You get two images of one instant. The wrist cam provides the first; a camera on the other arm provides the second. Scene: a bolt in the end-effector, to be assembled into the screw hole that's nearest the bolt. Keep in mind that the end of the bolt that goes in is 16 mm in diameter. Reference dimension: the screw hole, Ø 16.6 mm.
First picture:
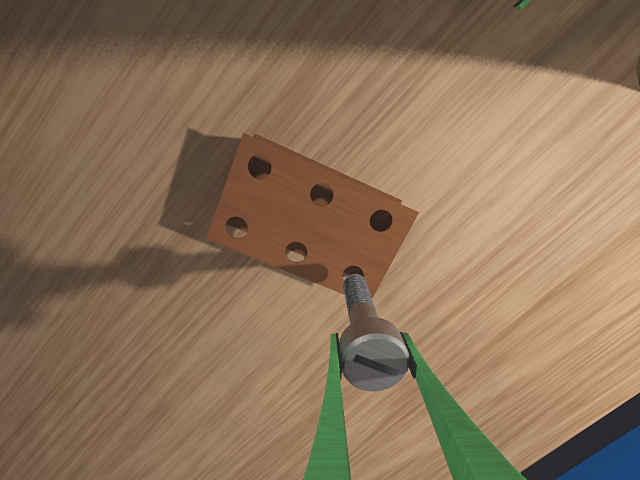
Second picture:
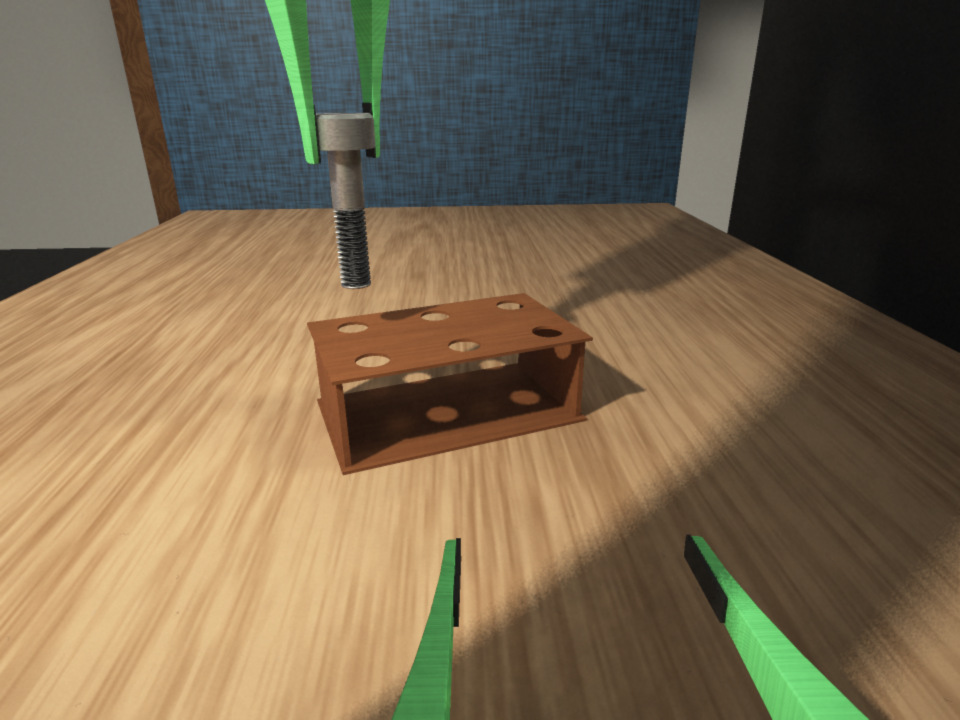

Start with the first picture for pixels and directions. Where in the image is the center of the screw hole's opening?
(353, 275)

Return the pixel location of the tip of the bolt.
(354, 284)

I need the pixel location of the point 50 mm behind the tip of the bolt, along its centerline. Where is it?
(365, 324)

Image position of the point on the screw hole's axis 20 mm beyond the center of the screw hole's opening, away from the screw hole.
(356, 287)

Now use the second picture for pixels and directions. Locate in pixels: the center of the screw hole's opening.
(353, 327)

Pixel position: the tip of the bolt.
(356, 285)

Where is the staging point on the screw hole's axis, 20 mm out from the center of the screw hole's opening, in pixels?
(349, 291)

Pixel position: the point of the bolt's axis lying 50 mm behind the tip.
(347, 186)

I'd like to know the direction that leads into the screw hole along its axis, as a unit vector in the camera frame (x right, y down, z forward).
[0.01, 0.91, 0.41]

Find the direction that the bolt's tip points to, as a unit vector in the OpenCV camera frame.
[0.01, 0.91, 0.41]

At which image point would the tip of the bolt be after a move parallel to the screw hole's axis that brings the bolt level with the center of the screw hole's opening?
(360, 328)

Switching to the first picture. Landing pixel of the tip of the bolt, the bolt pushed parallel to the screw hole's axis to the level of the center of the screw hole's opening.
(351, 270)

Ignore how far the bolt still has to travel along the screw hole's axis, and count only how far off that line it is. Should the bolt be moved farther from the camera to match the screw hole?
Yes

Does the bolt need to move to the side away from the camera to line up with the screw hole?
Yes

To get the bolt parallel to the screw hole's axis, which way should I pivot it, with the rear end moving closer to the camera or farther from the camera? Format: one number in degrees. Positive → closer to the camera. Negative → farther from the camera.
0
